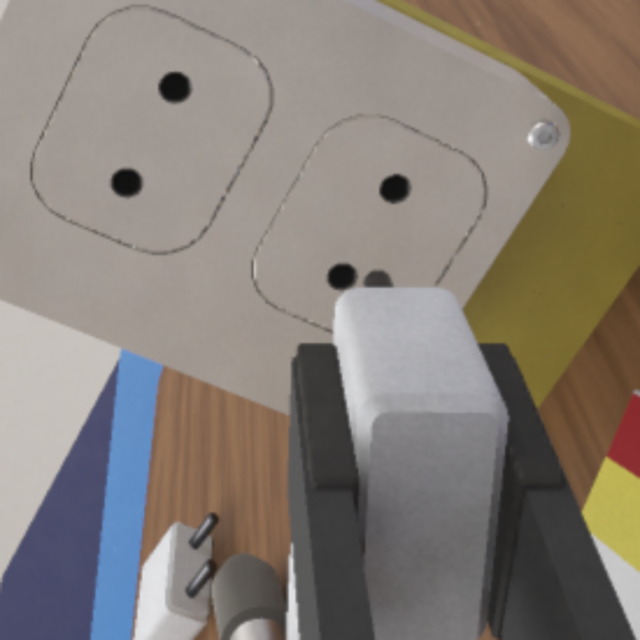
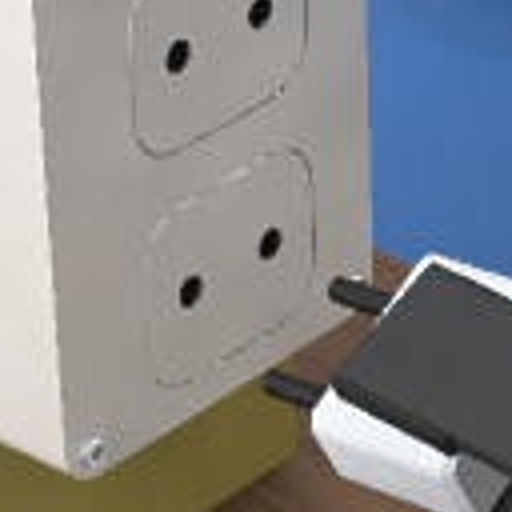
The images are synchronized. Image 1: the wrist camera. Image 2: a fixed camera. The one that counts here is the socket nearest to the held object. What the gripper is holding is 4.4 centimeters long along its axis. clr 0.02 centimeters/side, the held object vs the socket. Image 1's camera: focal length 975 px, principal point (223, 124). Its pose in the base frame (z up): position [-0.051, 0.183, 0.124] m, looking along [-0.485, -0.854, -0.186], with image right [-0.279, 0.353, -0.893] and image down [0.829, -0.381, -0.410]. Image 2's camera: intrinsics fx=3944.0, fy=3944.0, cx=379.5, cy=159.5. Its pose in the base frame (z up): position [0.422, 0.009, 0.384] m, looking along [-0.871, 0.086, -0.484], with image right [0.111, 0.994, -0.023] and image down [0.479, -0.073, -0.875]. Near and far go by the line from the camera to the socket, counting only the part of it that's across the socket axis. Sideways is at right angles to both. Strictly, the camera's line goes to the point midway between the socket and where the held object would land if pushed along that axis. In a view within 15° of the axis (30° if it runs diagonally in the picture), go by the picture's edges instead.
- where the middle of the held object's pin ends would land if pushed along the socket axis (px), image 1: (351, 269)
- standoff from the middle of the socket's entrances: 21.7 mm
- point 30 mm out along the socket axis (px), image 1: (405, 324)
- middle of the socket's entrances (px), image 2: (230, 267)
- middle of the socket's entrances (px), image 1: (368, 233)
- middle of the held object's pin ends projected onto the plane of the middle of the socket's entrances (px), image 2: (199, 290)

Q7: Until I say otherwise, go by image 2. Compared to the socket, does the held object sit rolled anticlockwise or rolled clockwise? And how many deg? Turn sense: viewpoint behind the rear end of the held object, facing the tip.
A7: 27° anticlockwise

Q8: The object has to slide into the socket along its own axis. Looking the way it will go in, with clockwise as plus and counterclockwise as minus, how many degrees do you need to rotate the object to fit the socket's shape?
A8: +27°
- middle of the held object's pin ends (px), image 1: (374, 335)
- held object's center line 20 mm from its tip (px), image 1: (393, 409)
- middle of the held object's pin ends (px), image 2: (302, 334)
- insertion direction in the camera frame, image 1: [-0.04, -0.34, 0.94]

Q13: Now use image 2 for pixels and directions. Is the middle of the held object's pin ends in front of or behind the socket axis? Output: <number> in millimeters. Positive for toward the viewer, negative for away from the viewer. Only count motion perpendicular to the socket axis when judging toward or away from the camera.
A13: +5.3
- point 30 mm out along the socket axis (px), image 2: (373, 327)

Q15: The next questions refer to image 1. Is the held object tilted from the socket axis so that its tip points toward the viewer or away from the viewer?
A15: away

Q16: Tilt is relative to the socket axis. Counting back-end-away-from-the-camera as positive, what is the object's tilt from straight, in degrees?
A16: -3 degrees
